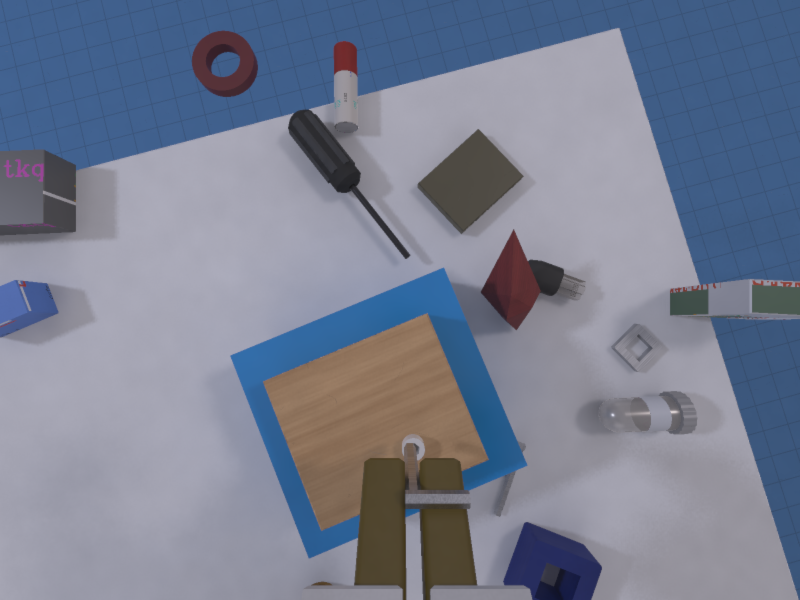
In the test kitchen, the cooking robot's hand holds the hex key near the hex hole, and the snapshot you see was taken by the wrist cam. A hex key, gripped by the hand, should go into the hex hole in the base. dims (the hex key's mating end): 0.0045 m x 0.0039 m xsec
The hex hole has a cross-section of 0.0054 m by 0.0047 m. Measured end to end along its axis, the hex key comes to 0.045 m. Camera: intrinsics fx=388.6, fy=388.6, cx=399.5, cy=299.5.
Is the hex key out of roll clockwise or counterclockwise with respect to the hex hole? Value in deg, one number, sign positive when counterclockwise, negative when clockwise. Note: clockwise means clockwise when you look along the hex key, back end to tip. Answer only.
-22
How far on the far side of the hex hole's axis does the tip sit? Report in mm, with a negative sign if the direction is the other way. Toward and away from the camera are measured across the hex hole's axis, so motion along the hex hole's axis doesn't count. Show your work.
Tip at [409, 447], hex hole at [413, 449]
Gap along the axis ≈ 9.5 mm
Pushed straight in, it lands at [409, 440]
Its miss has a component of 10.0 px towards the camera
Scale that way ≈ 2.54 px/mm
Offset = 10.0 / 2.54 = 3.9 mm
Answer: -3.9
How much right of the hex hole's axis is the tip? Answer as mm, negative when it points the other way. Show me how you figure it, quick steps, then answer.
Tip at [409, 447], hex hole at [413, 449]
Gap along the axis ≈ 9.5 mm
Pushed straight in, it lands at [409, 440]
Its miss has a component of 3.4 px left
Scale that way ≈ 2.5 px/mm
Offset = 3.4 / 2.5 = 1.4 mm
Answer: -1.4
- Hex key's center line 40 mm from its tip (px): [413, 495]
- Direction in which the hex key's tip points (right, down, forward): [0.00, 0.05, 1.00]
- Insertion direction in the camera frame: [0.00, 0.05, 1.00]
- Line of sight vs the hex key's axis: 18°
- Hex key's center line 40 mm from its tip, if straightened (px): [413, 495]
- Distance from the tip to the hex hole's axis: 4.1 mm
